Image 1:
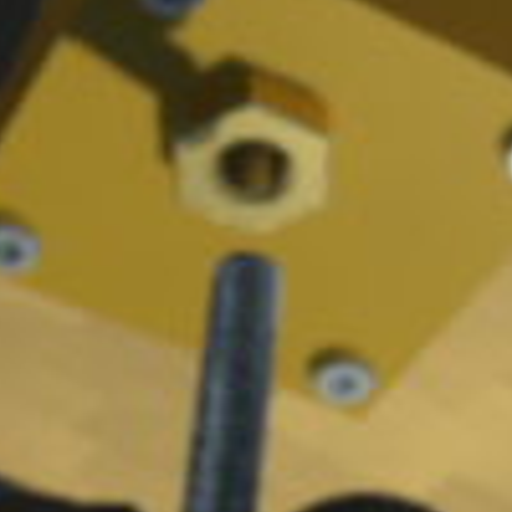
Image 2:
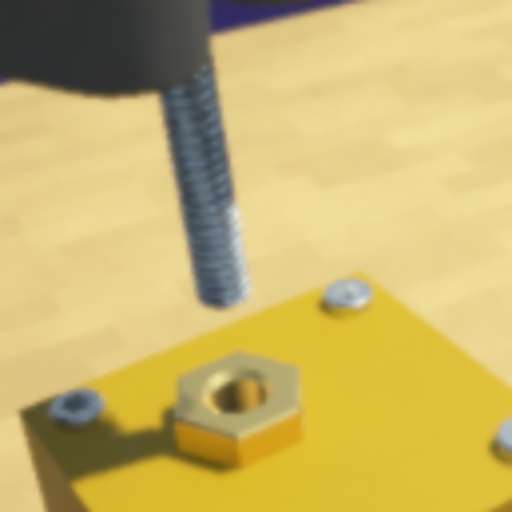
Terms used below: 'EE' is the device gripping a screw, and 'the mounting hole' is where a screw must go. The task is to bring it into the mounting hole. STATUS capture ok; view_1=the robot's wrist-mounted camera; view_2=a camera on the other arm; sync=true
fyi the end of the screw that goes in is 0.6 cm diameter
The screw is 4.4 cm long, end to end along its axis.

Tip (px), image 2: (223,295)
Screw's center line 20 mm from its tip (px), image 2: (194,130)
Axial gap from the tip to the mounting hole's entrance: 13.2 mm
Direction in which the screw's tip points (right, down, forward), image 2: [0.08, 0.77, 0.63]
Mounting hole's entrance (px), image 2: (237,390)
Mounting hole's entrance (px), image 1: (252,172)
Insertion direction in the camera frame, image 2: [0.05, 0.80, 0.59]
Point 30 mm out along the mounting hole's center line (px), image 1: (243,422)
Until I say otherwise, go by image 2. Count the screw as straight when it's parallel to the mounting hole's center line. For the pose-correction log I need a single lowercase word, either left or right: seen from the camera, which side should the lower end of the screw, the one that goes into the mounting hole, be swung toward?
left
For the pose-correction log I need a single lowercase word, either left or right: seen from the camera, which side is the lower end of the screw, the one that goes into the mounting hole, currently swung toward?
right
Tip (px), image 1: (247,273)
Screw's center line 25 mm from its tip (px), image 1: (220,503)
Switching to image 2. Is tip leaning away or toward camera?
away
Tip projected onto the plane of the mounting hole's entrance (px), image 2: (236,391)
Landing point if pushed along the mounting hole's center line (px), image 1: (251,171)
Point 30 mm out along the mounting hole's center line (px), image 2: (205,154)
